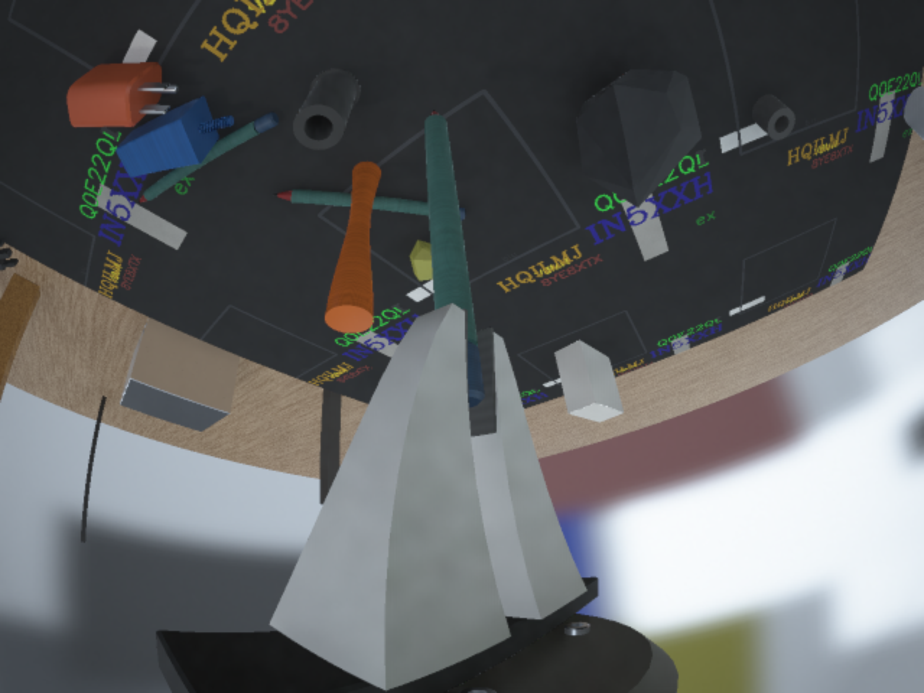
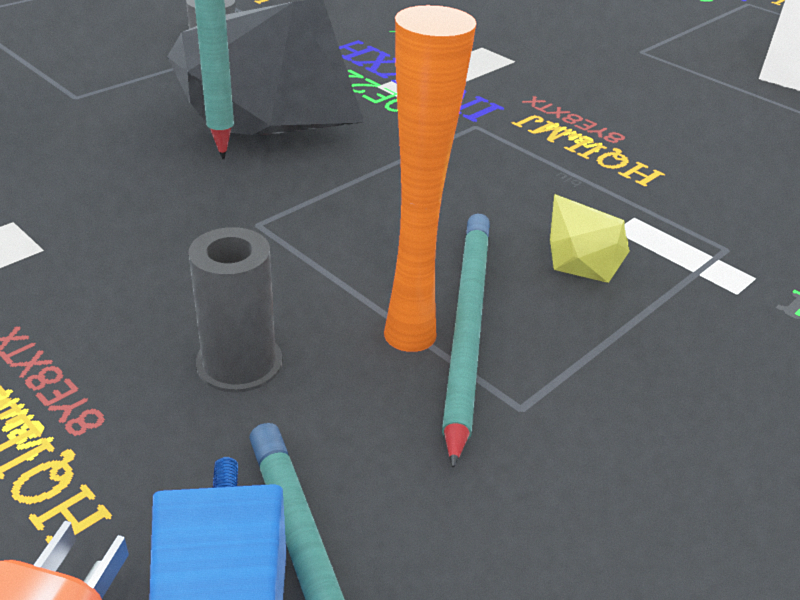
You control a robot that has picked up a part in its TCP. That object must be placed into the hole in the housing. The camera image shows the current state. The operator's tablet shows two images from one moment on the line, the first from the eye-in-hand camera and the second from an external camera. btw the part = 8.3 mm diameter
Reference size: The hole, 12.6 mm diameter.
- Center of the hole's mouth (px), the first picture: [318, 127]
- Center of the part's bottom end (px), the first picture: [434, 110]
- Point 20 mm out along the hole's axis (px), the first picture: [308, 151]
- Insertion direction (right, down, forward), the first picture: [-0.09, -0.87, 0.49]
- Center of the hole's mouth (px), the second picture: [229, 249]
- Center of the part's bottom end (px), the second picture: [223, 159]
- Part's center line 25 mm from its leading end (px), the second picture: [217, 86]
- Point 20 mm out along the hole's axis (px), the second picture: [224, 188]
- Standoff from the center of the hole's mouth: 1.2 mm
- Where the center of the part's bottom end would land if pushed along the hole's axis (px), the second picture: [223, 162]
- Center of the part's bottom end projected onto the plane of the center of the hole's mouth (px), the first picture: [434, 109]

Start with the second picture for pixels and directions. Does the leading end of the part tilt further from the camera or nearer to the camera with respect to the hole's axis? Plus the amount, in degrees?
0.0 degrees

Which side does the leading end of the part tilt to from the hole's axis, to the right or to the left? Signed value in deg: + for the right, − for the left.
0.0

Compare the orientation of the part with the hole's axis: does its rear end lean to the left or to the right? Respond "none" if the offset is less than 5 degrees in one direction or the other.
none

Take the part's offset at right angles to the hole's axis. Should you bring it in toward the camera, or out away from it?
In toward the camera
